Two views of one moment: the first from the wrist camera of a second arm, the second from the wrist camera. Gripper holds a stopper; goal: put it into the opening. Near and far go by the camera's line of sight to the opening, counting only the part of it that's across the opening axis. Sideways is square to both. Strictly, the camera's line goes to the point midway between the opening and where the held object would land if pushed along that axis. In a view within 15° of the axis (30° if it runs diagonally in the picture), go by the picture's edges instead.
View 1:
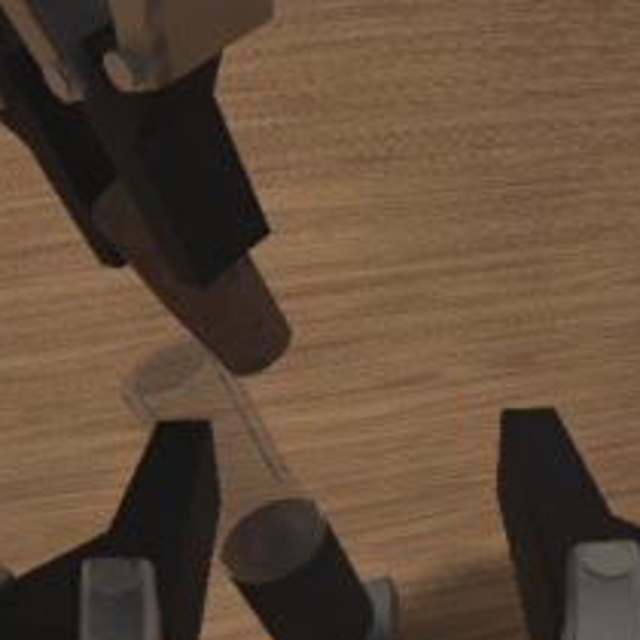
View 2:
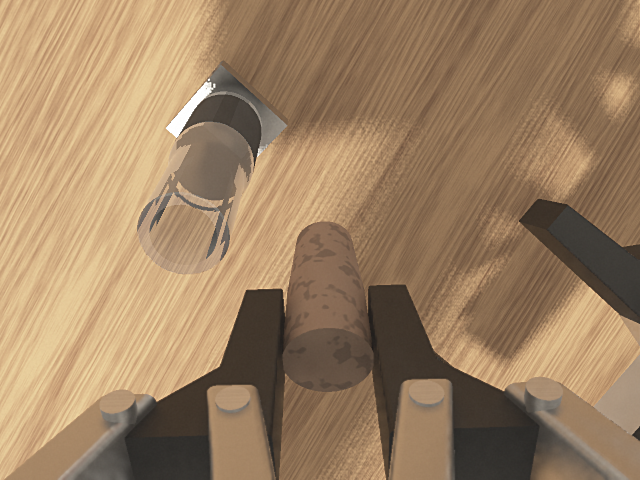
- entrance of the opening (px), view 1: (170, 367)
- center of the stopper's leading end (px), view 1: (258, 348)
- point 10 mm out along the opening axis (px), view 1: (145, 324)
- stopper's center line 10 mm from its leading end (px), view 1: (223, 301)
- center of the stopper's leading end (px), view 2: (324, 244)
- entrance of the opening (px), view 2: (183, 235)
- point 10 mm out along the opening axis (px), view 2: (174, 257)
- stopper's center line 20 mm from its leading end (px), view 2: (326, 310)
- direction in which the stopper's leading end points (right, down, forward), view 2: [0.00, -0.61, 0.79]
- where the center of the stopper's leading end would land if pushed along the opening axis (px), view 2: (323, 222)
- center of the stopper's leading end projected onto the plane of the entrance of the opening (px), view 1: (284, 398)
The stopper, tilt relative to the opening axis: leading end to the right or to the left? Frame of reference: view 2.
left
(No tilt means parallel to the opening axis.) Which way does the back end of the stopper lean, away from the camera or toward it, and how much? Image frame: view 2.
Away from the camera, 9 degrees.
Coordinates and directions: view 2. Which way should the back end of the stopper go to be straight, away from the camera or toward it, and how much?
Toward the camera, 9 degrees.
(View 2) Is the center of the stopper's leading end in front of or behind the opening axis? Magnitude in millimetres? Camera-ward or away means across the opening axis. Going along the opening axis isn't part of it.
in front, 9.6 mm
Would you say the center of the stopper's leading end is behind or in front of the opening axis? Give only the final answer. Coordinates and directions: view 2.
in front
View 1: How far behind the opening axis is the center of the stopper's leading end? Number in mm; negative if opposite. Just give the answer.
-27.9
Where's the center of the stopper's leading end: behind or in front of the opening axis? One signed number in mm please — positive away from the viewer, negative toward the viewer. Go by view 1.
-27.9
